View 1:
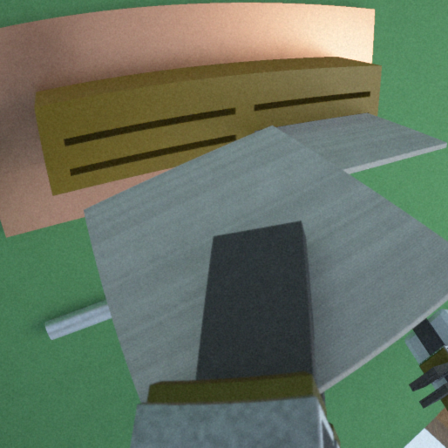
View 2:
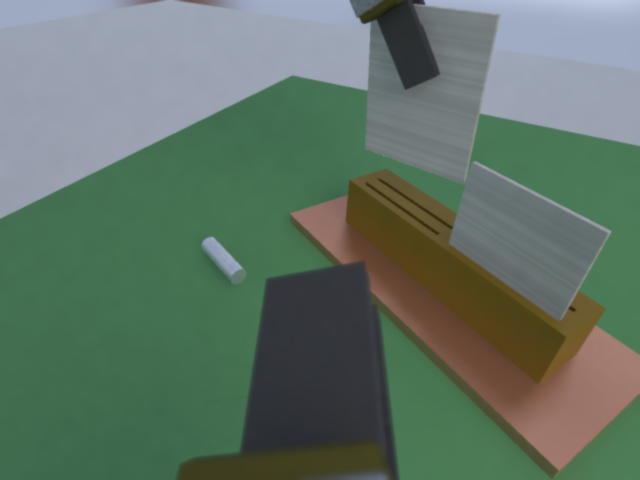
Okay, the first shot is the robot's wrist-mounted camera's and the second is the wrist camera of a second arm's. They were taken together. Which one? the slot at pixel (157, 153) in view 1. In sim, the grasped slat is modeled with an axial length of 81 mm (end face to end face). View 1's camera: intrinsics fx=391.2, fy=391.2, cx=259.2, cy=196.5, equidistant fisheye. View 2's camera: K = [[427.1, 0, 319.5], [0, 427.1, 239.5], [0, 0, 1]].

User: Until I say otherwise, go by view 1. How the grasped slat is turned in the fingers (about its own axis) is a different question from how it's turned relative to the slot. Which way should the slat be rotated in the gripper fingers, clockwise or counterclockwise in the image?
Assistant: Counterclockwise
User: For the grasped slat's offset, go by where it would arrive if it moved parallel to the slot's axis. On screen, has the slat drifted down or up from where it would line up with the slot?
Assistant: Up
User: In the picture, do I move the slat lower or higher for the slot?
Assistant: Move it lower in the picture.
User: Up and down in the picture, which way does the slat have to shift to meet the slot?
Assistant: Down
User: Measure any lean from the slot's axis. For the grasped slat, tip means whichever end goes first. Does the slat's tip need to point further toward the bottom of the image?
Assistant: Yes
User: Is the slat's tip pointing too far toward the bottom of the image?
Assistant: No
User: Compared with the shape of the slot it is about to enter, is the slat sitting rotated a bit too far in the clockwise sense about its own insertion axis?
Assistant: No
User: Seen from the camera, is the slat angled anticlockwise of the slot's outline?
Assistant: Yes
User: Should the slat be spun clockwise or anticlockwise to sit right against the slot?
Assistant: clockwise
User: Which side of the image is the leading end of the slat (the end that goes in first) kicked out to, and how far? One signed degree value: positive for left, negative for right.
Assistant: -2°
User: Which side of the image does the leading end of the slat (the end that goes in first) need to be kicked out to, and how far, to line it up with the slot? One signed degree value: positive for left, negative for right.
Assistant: 2°
